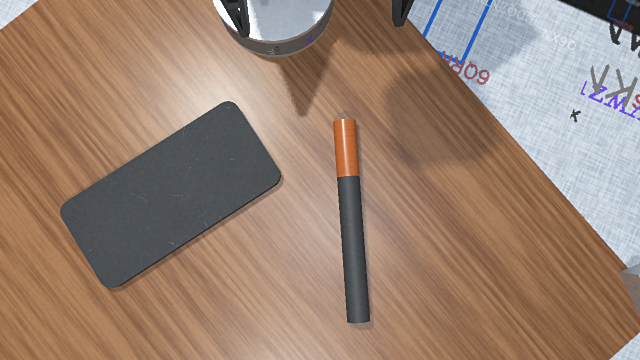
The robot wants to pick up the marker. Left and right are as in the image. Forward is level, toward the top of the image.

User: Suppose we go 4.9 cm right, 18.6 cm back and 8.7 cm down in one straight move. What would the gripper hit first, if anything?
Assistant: Nothing
